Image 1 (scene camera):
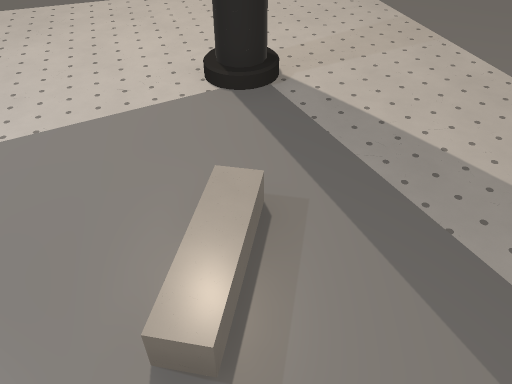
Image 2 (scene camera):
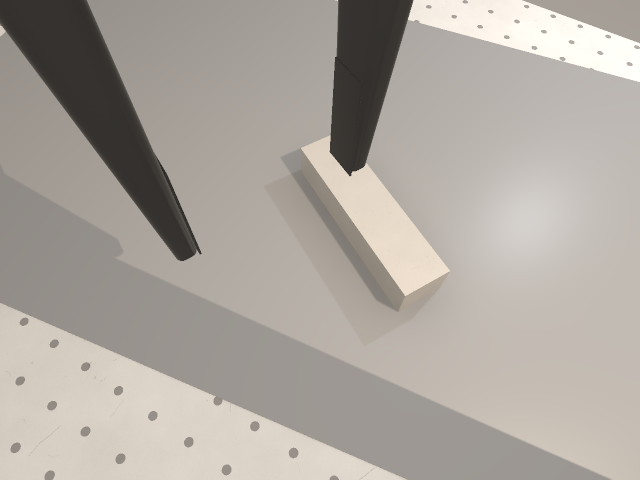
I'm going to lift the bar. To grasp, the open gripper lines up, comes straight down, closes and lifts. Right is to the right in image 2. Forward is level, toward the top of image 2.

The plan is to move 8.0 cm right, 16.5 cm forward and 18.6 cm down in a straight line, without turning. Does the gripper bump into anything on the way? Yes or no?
Yes
